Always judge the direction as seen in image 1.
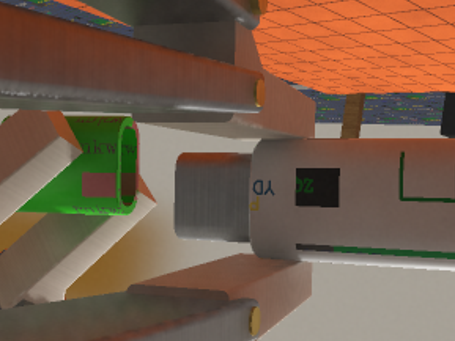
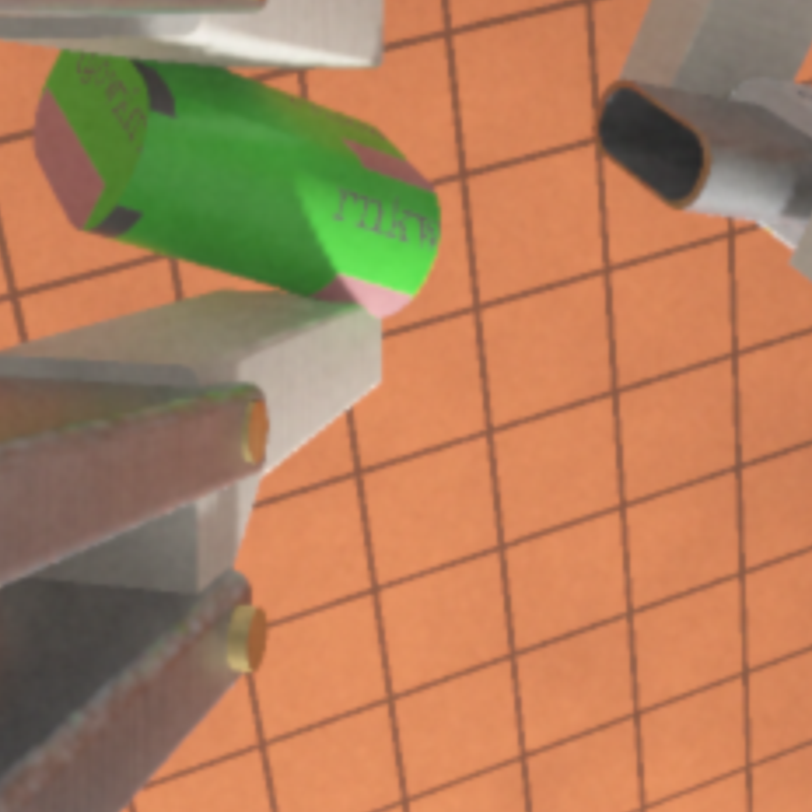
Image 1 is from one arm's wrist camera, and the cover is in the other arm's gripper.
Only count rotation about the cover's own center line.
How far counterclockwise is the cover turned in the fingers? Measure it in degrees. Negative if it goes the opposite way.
27
